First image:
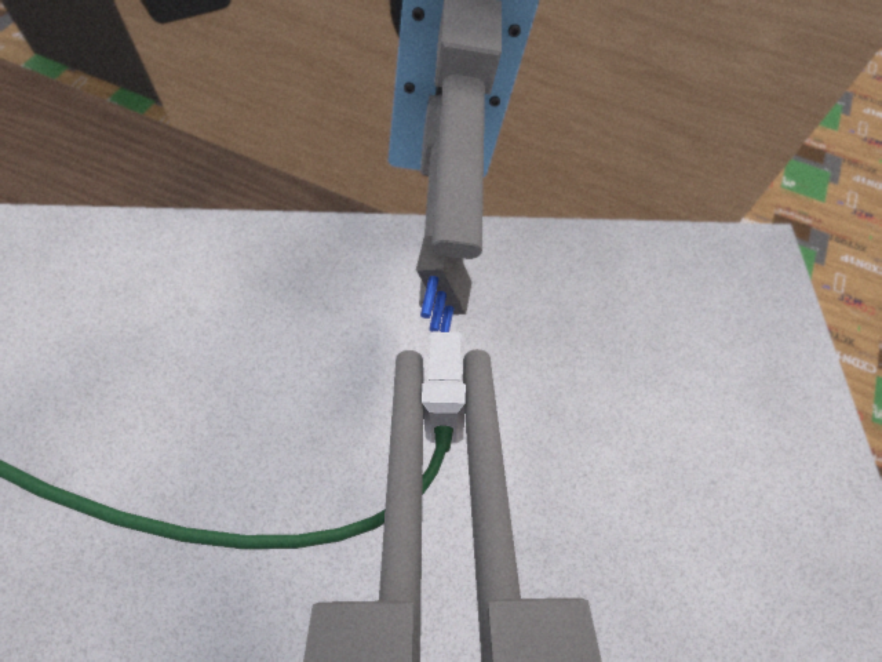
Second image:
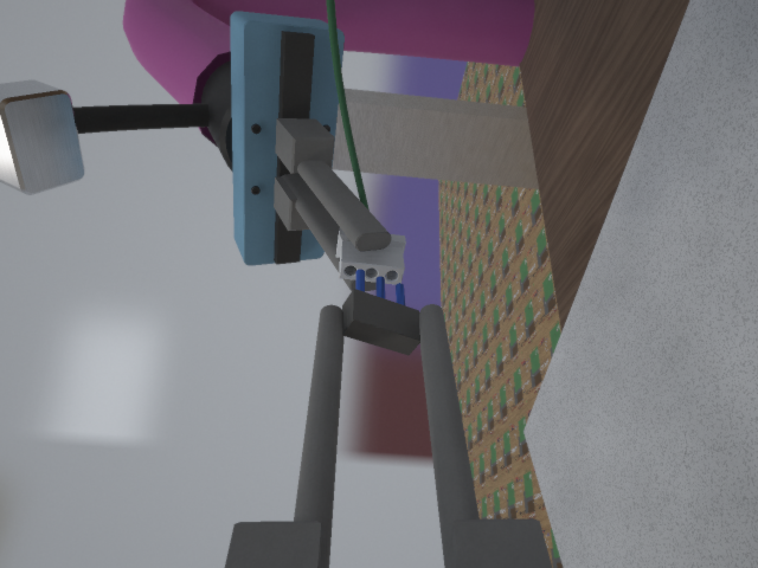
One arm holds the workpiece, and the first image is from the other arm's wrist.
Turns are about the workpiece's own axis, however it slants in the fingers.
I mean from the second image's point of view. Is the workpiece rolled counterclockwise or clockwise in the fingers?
Clockwise
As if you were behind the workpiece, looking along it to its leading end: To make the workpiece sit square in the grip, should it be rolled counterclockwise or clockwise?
Counterclockwise
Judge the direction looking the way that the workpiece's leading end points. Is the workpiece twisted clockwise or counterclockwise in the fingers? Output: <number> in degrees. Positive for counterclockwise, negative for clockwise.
-26.9
